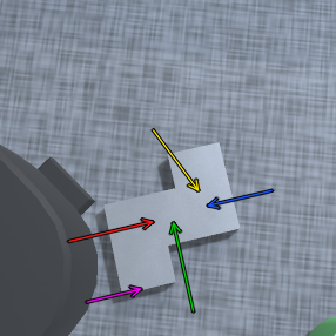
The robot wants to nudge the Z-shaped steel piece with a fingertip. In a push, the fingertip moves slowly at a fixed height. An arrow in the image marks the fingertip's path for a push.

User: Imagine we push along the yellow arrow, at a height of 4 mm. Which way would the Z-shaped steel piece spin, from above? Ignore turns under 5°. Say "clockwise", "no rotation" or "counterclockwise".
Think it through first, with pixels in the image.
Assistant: The push goes from (153, 130) to (198, 190).
In the image, it goes mostly down.
The center of mass is at (172, 217).
The push's line passes right of the center of mass.
Pushing down, right of the center of mass, turns it clockwise.
Answer: clockwise
